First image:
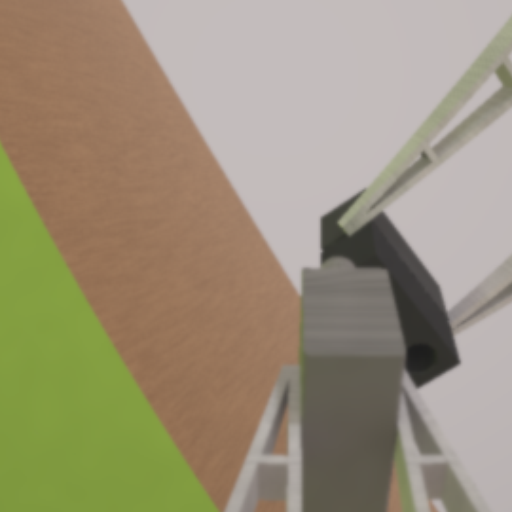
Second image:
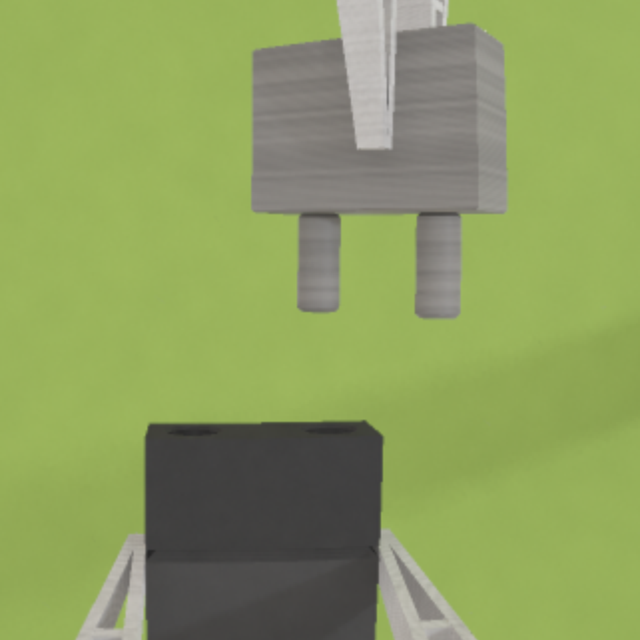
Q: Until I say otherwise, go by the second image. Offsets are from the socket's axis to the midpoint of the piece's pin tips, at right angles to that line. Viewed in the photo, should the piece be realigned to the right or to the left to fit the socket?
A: Left
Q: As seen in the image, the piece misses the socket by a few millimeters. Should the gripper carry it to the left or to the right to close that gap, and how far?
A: To the left, 16.7 mm
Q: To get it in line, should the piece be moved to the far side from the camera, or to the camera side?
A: To the camera side, 5.7 mm.
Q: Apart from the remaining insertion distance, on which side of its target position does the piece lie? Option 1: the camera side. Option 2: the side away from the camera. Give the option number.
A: 2
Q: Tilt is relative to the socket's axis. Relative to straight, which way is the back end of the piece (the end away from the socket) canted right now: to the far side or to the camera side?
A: Camera side
